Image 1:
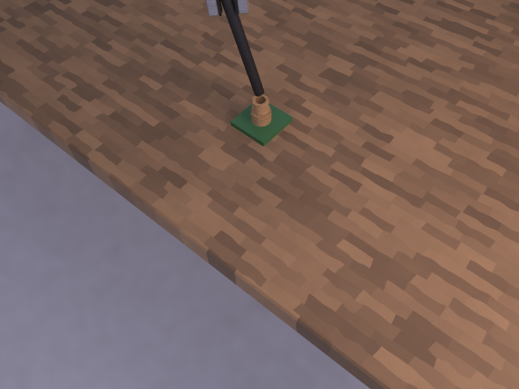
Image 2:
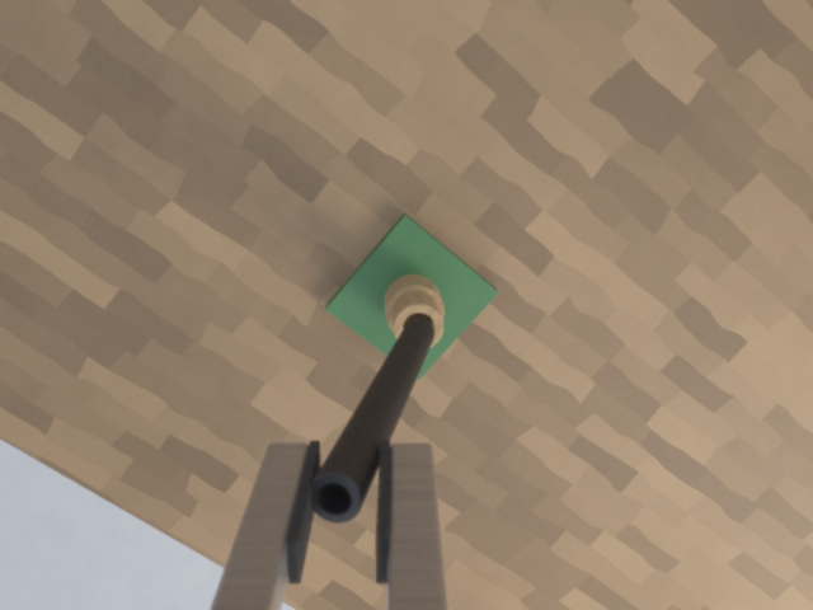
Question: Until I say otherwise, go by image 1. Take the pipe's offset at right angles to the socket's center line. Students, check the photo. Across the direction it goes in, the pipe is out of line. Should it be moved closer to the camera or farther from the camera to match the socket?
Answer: Closer
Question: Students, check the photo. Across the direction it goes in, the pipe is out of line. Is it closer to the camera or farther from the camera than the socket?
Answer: Farther
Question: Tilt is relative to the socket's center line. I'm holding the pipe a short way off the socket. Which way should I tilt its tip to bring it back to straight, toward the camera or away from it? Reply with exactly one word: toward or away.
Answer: away
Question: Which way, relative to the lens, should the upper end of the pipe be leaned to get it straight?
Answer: Toward the lens
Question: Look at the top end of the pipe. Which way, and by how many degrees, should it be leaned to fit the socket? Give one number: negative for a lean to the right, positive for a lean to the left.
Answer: -13°
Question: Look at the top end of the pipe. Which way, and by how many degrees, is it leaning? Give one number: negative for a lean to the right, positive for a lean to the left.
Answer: +13°
